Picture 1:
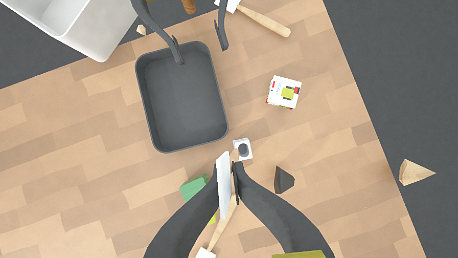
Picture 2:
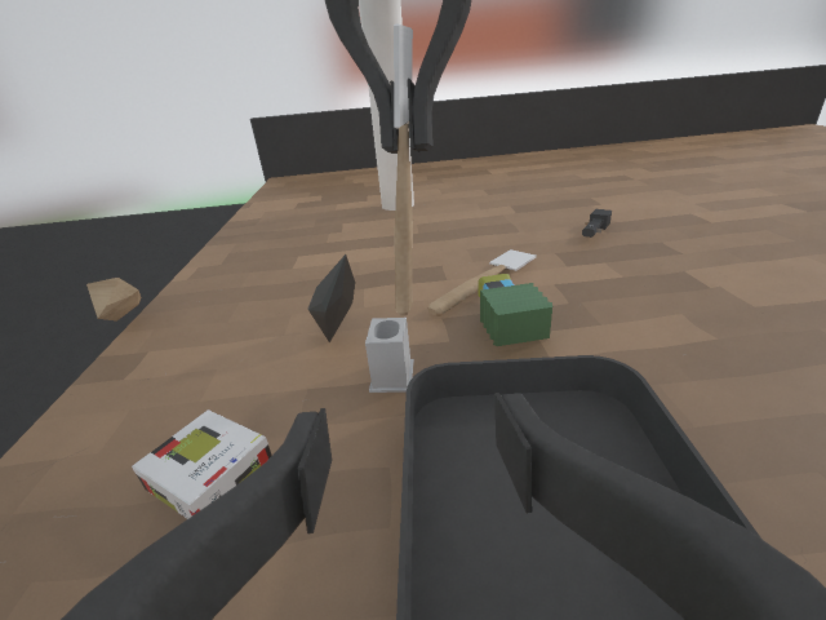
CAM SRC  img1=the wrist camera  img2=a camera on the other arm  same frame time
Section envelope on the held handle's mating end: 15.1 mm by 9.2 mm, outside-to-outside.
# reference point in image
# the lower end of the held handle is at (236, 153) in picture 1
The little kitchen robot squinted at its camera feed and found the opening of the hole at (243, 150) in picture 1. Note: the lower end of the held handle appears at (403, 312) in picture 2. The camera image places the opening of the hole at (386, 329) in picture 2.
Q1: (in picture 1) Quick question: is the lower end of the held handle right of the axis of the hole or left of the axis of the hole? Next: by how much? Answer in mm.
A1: Left, 11.8 mm
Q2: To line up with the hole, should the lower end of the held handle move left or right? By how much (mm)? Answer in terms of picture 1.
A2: Right, 11.8 mm
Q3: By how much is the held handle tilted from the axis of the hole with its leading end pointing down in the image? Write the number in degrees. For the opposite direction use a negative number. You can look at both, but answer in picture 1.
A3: 0
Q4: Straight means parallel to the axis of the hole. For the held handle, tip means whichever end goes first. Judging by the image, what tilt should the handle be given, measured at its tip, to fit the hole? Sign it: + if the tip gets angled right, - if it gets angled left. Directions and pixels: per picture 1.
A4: -5°
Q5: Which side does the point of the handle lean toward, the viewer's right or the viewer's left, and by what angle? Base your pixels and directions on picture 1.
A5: The viewer's right, 5°
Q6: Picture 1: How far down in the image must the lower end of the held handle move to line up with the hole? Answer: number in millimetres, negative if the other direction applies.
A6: -2.7
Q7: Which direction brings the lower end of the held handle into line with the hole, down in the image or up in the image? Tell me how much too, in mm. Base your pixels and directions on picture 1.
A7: Up, 2.7 mm
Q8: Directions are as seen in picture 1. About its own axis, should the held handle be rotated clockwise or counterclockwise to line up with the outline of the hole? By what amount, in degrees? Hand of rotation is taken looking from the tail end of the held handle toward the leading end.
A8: Counterclockwise, 7°
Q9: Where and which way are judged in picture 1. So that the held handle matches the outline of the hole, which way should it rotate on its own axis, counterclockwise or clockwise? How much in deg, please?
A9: Counterclockwise, 7°
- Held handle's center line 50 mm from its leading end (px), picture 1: (234, 158)
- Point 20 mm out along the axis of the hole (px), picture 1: (244, 151)
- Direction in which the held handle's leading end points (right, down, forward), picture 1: [0.10, 0.03, 0.99]
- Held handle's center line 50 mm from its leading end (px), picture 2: (403, 236)
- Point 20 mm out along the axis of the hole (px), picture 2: (383, 301)
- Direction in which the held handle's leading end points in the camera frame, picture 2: [-0.01, 0.86, 0.51]
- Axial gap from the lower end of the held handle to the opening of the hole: 11.9 mm
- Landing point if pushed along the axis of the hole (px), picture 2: (405, 328)
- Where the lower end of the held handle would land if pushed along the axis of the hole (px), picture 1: (236, 152)
